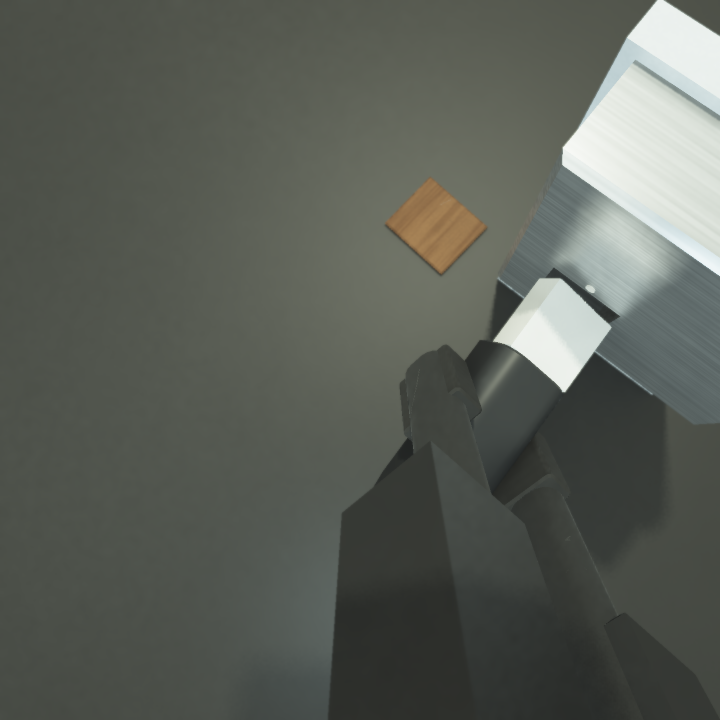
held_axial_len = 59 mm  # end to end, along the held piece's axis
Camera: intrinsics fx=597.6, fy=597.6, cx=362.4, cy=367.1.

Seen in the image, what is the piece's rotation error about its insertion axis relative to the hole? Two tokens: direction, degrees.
clockwise 25.1

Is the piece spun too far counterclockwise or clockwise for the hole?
Clockwise

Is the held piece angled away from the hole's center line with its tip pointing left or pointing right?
Left

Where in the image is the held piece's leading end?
(568, 301)

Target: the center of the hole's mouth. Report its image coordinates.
(577, 299)

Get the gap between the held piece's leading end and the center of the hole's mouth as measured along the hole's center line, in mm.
2
